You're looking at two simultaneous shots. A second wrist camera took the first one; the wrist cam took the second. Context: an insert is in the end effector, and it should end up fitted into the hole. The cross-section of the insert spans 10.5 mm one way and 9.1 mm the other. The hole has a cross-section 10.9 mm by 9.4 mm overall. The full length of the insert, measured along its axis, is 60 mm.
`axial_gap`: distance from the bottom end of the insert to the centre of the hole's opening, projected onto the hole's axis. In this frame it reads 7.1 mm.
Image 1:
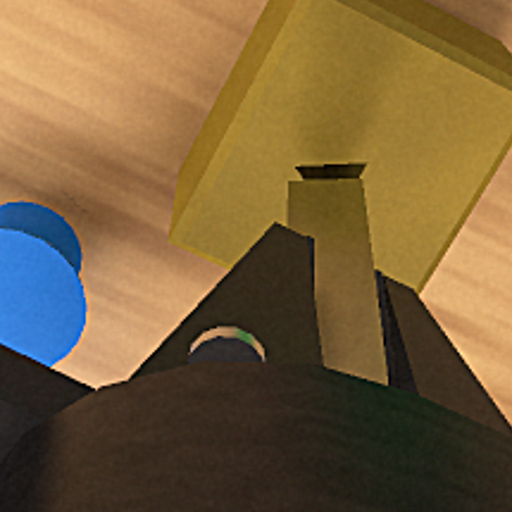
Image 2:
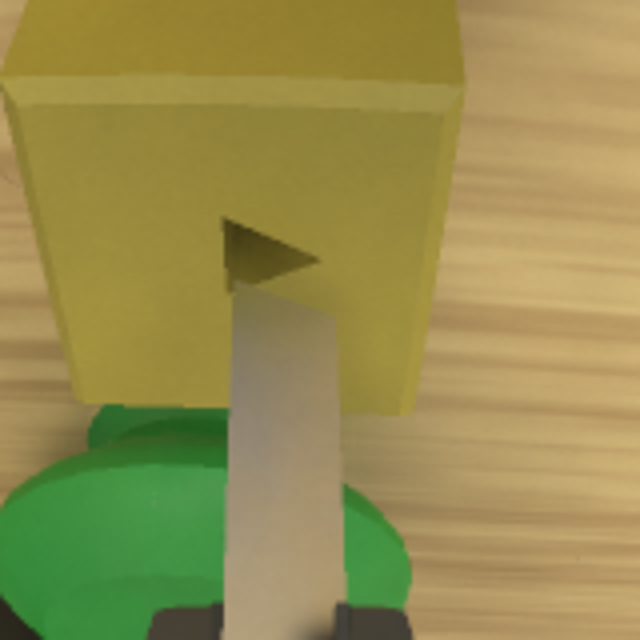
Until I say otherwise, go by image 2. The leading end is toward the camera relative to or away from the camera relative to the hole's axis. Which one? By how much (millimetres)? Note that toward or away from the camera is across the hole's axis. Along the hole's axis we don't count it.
0 mm
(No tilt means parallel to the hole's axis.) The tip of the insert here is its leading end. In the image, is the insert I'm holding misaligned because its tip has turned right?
No
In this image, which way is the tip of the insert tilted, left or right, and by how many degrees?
Left, 3 degrees
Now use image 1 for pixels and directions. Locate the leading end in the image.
(325, 198)
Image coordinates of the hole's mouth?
(331, 184)
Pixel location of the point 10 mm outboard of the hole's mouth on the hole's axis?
(336, 210)
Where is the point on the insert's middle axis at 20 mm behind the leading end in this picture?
(328, 256)
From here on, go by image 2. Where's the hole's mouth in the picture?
(257, 258)
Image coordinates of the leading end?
(269, 315)
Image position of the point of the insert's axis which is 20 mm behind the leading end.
(267, 504)
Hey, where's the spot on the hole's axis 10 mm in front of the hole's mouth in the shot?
(250, 339)
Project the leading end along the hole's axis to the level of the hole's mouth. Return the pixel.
(273, 258)
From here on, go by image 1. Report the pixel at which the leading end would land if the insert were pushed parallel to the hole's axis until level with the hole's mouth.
(322, 180)
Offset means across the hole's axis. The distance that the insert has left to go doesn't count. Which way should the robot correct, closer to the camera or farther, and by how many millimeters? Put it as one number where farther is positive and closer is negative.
+1 mm
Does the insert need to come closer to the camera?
No.
